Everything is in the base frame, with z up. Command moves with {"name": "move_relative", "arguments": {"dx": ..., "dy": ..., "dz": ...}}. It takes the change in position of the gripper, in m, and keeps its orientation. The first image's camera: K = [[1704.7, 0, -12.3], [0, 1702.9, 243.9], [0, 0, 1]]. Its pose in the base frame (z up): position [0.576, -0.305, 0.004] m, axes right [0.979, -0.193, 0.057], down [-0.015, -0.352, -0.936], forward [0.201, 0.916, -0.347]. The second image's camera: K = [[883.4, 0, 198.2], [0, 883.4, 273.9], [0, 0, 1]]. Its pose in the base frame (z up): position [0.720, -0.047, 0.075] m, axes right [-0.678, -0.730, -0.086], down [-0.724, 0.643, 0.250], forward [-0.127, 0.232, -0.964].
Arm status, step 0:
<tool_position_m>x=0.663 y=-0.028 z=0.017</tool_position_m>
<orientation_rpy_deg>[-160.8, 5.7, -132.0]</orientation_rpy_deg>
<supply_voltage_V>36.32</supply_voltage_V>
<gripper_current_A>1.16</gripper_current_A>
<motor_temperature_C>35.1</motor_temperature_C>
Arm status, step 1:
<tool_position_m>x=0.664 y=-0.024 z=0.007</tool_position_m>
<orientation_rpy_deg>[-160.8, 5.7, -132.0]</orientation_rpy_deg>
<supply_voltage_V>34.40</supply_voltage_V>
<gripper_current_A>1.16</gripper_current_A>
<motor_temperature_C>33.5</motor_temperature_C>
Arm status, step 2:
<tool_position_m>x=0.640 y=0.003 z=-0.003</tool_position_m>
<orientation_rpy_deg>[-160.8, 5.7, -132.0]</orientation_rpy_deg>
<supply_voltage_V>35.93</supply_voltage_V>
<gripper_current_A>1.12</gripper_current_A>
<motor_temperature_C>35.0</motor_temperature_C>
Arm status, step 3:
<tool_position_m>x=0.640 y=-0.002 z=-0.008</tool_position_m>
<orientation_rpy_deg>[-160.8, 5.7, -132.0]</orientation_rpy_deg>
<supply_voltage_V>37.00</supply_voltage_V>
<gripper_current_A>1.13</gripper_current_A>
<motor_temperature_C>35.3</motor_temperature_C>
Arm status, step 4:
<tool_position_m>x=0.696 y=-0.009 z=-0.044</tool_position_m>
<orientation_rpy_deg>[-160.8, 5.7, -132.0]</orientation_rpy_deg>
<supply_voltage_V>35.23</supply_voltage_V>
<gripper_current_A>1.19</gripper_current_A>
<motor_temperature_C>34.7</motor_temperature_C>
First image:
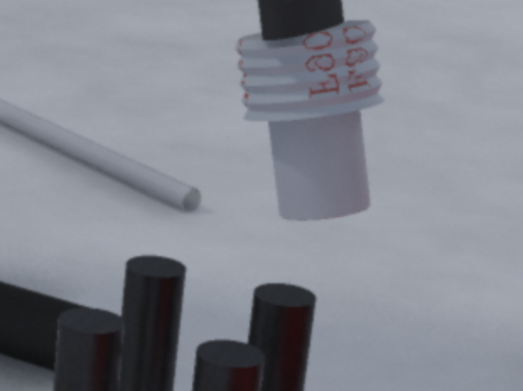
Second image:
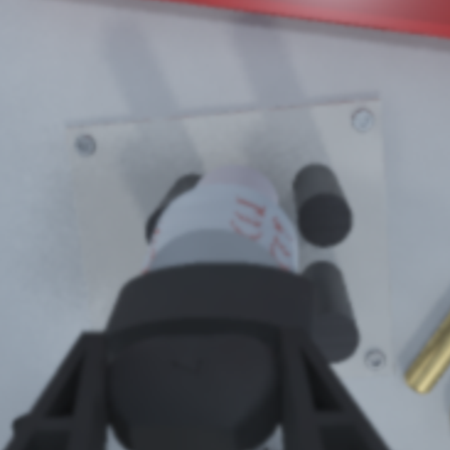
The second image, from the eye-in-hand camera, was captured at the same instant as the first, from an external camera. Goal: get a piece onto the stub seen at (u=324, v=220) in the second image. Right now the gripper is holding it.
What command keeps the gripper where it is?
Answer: {"name": "move_relative", "arguments": {"dx": 0.000, "dy": 0.000, "dz": 0.000}}
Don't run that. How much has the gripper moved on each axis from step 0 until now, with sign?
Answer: x=0.033 y=0.019 z=-0.061
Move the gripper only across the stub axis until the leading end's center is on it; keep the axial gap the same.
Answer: {"name": "move_relative", "arguments": {"dx": -0.019, "dy": -0.009, "dz": 0.000}}
